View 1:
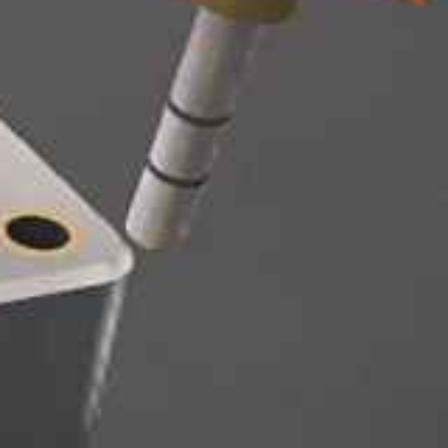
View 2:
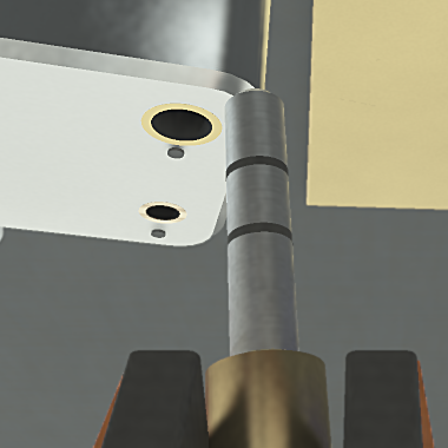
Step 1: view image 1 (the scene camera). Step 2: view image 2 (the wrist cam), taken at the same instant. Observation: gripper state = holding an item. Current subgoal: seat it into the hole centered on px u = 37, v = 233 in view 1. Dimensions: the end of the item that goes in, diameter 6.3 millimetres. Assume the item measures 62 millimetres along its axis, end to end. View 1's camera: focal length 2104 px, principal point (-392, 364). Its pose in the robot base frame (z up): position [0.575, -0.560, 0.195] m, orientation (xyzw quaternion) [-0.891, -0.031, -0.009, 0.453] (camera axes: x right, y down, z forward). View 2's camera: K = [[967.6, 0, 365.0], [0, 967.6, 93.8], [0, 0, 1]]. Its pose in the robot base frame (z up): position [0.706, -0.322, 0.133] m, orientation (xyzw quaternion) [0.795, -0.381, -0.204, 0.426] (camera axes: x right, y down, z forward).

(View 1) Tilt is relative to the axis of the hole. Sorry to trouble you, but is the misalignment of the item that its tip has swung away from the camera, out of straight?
Yes
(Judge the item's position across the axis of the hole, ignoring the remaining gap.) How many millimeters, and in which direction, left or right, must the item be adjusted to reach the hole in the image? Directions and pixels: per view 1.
12.0 mm, left
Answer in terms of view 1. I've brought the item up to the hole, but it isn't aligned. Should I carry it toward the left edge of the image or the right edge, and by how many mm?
The left edge, 12.0 mm
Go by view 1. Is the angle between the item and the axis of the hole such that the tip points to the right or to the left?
left
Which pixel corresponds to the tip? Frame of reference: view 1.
(152, 238)
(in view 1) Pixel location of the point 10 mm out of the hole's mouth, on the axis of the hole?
(52, 153)
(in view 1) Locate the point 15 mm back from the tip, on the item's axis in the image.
(194, 122)
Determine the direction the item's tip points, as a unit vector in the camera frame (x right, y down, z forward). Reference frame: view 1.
[-0.12, 0.76, 0.64]
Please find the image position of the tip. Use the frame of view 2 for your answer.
(253, 100)
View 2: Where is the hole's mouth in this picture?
(181, 125)
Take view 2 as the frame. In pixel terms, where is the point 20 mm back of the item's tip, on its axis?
(261, 270)
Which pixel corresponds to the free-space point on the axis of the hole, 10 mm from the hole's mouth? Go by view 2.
(172, 202)
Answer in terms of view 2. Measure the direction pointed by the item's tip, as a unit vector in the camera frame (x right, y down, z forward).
[-0.10, -0.82, 0.57]
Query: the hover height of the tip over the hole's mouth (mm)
1.6 mm
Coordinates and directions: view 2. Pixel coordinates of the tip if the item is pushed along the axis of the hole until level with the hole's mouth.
(254, 87)
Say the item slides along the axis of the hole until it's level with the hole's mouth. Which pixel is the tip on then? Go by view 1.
(149, 251)
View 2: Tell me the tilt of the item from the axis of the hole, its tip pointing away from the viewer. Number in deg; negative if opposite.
2
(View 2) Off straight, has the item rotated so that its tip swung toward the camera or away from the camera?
Away from the camera
